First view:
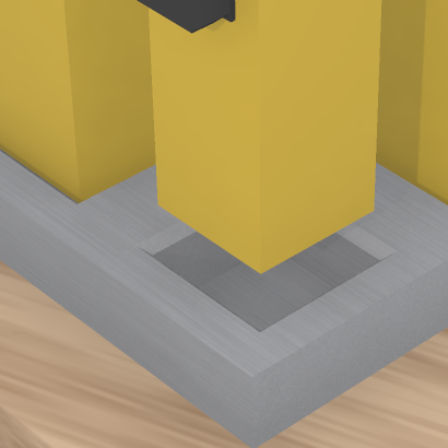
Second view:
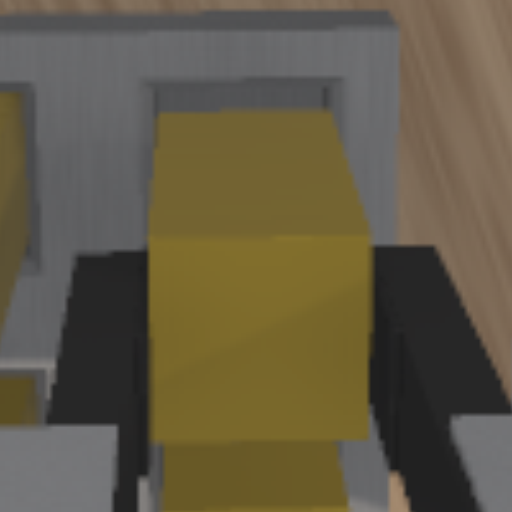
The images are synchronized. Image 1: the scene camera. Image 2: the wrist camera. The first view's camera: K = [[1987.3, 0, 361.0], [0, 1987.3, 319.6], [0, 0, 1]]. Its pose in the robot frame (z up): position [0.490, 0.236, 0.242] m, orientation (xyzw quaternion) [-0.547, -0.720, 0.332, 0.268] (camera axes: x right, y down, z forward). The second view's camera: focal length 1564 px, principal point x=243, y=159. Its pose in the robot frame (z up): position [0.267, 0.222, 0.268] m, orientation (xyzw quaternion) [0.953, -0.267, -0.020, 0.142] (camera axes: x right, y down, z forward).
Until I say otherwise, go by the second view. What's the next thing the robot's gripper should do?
It's lined up and straight, so push it straight in.
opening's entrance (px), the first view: x=266, y=248
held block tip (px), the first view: x=266, y=208
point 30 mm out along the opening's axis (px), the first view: x=264, y=97
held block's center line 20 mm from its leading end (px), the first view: x=265, y=105
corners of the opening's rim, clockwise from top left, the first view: x=152, y=245, x=271, y=181, x=380, y=251, x=260, y=321
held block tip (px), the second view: x=244, y=193
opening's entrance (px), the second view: x=243, y=176
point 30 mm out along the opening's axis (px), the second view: x=251, y=242
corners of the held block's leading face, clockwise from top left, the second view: x=157, y=112, x=330, y=109, x=329, y=271, x=161, y=274
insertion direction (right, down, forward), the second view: [-0.04, -0.28, 0.96]
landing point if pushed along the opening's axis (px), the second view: x=242, y=176
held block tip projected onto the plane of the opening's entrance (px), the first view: x=266, y=248
